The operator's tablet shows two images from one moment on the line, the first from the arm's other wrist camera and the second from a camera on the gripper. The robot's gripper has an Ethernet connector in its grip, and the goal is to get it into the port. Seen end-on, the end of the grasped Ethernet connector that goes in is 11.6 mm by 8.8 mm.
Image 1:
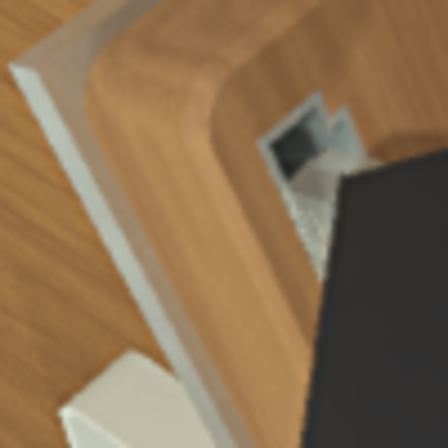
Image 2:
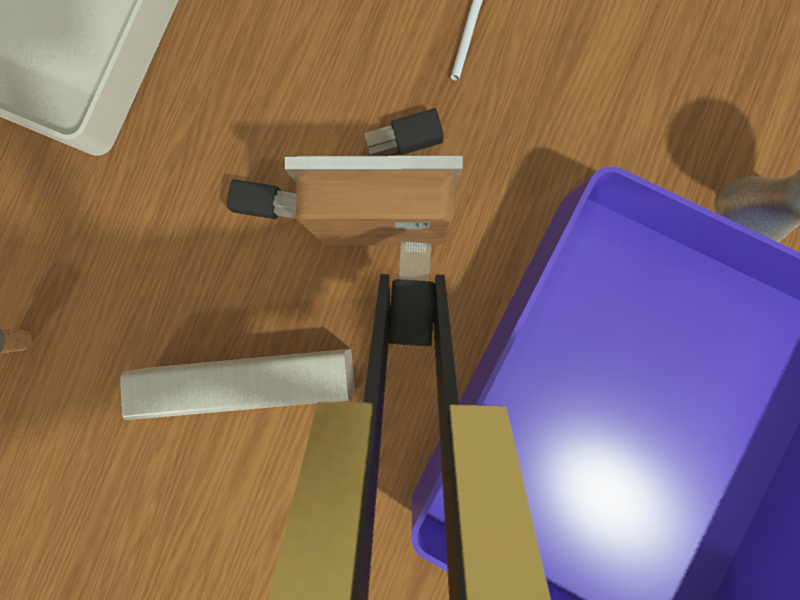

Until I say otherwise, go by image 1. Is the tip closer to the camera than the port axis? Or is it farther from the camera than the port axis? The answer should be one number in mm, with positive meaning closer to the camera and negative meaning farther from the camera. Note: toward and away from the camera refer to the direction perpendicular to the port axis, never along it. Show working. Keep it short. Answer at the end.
Image 1: tip at (322, 215), port at (313, 173)
Image 2: tip at (416, 243), port at (412, 225)
Let g be the gap along the axis, d the offset away from image 1's camera, and s the offset downward in image 1
s ≈ 3.7 mm
In image 1 it looks 1.7 mm out along the axis: 0.68 g + 0.74 d - 0.01 s = 1.7
In image 2 it looks 6.9 mm out along the axis: 0.97 g + 0.17 d - 0.18 s = 6.9
Solving: g = 8.8 mm, d = -5.7 mm
So: 5.7

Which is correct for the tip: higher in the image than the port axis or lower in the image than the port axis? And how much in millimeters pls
lower, 3.7 mm

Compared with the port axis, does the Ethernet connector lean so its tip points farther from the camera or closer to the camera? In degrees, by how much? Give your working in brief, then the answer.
Tip at (322, 215)
10 mm back along its center line: (397, 240)
If it were straight, that would be at (396, 234)
The difference has a component of 2.0 px farther from the camera
At about 7.78 px/mm, that's 2.0 / 7.78 = 0.3 mm
Its back end leans asin(0.3 / 10) = 2° that way, so its tip points closer to the camera
So: closer, 2°

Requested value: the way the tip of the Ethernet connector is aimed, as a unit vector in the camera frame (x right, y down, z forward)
[-0.70, -0.25, 0.66]

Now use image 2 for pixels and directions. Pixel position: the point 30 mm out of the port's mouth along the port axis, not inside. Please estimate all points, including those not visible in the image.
(411, 299)

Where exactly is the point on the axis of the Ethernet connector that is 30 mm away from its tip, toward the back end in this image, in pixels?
(411, 320)

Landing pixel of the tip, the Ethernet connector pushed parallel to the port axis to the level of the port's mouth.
(416, 221)

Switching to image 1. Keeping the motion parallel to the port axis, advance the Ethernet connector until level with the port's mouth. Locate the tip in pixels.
(263, 199)

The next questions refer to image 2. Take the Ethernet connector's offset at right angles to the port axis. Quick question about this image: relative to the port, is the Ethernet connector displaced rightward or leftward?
It's displaced rightward.

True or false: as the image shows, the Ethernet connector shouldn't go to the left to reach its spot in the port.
False
